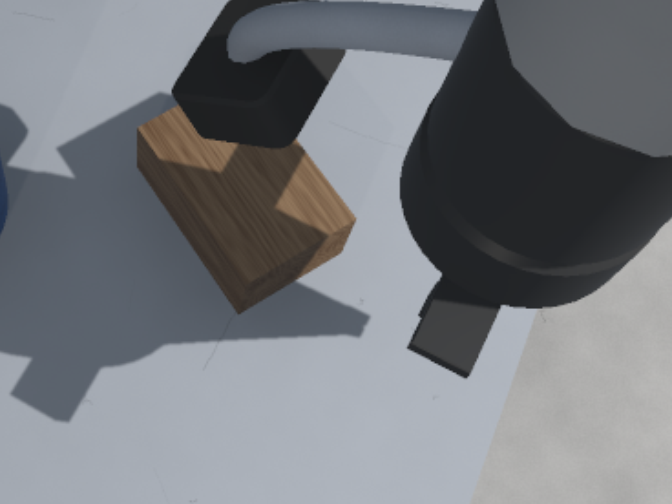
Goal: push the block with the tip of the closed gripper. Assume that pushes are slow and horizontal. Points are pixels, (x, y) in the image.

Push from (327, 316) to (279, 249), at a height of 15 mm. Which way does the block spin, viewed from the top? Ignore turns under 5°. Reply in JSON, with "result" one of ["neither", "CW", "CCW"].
{"result": "neither"}
